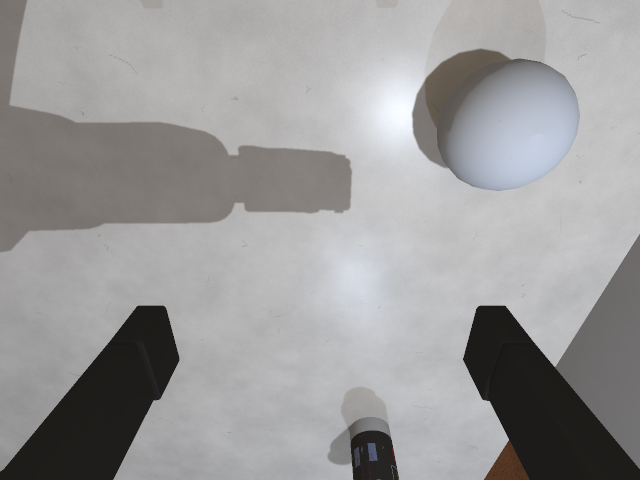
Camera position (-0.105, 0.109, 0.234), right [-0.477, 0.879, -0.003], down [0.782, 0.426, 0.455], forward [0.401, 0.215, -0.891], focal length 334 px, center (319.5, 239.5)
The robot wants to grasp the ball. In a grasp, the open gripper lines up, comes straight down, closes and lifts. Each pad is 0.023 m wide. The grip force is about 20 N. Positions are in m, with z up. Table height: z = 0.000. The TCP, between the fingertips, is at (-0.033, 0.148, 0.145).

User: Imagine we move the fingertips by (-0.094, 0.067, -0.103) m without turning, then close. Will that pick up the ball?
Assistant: Yes
